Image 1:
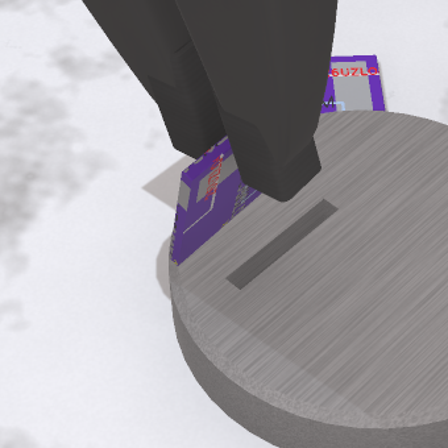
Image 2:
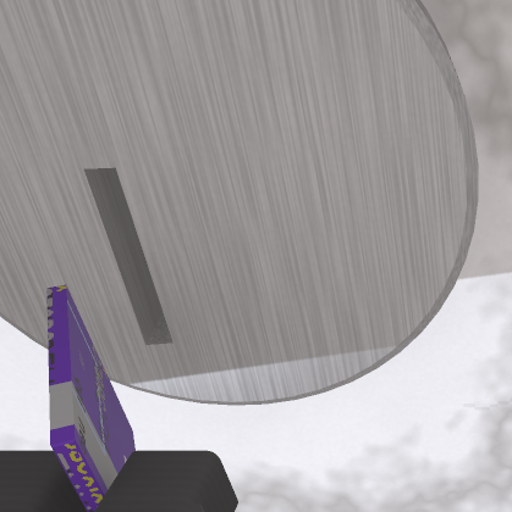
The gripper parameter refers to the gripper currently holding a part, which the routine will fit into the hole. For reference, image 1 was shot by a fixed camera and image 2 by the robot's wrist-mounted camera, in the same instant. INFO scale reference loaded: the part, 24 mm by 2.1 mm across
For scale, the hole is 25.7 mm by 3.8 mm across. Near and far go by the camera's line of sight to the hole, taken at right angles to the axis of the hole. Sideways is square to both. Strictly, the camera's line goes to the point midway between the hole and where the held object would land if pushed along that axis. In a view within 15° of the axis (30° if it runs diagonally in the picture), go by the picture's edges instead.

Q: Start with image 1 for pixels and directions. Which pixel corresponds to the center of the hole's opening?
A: (283, 242)

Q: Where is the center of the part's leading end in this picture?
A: (224, 218)

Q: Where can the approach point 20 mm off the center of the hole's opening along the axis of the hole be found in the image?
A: (284, 167)

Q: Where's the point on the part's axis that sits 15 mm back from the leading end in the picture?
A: (233, 179)

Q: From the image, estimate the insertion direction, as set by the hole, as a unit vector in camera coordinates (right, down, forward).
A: [-0.04, 0.71, 0.71]

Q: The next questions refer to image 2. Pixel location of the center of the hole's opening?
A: (131, 262)

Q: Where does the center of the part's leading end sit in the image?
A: (93, 364)

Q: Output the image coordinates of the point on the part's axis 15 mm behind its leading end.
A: (99, 431)

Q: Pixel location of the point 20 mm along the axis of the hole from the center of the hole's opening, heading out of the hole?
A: (88, 330)

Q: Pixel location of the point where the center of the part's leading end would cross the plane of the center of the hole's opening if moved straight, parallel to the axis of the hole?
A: (115, 326)

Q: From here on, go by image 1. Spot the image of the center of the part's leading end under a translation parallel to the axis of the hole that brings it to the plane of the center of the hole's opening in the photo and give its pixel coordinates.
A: (225, 257)

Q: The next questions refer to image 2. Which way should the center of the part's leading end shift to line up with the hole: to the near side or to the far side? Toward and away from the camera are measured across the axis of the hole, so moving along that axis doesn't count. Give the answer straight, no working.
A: near side

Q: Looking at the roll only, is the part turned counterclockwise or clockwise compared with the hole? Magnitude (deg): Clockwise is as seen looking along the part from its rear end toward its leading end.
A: 1° counterclockwise

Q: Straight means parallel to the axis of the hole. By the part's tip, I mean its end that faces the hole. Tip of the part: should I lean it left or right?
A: Right.

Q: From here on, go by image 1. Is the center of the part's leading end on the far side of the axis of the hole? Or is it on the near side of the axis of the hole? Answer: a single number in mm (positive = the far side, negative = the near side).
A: -3.1

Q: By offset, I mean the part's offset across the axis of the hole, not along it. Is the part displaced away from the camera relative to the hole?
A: No
